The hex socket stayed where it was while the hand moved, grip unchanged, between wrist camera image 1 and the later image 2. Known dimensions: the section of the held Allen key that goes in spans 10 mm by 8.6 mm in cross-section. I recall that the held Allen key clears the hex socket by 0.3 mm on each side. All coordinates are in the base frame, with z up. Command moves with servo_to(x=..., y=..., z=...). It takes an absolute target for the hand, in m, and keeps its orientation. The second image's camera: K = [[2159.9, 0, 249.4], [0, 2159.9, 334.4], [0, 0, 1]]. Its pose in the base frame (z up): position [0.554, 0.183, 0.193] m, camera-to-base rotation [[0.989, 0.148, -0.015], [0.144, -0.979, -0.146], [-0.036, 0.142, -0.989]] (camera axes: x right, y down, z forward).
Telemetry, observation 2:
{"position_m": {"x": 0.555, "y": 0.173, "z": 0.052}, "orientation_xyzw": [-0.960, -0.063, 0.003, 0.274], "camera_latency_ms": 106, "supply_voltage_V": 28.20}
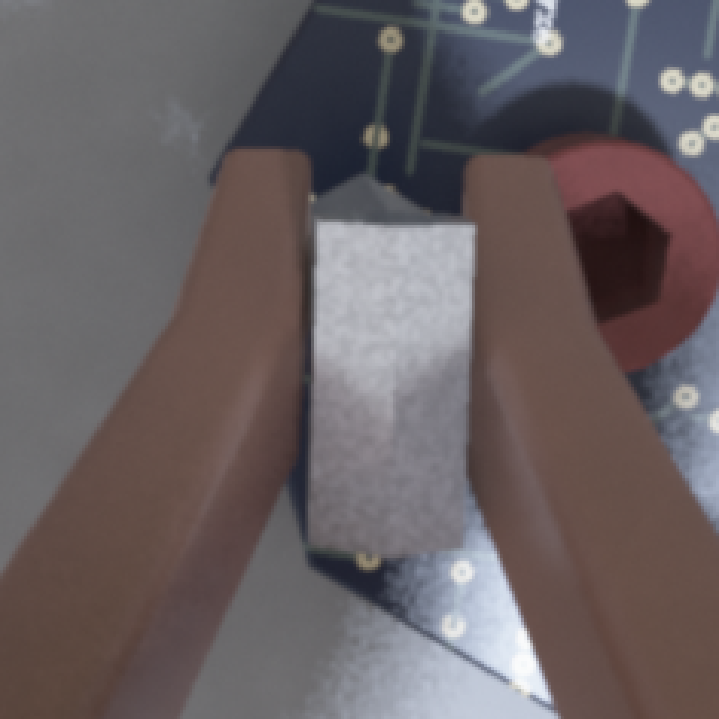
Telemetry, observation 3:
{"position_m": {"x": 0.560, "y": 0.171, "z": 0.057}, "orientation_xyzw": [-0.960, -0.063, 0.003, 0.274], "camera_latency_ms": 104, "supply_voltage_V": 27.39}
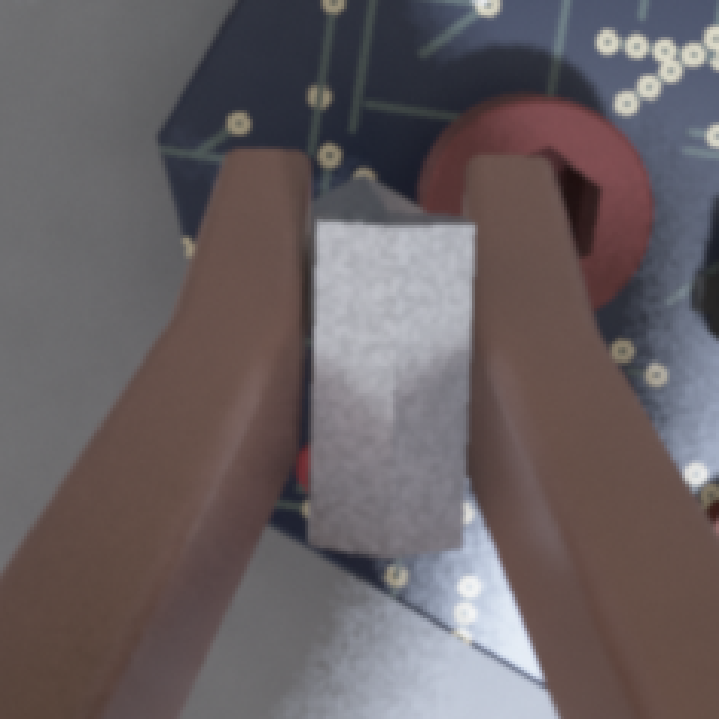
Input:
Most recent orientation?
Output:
[-0.960, -0.063, 0.003, 0.274]
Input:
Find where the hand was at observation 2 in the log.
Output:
{"x": 0.555, "y": 0.173, "z": 0.052}
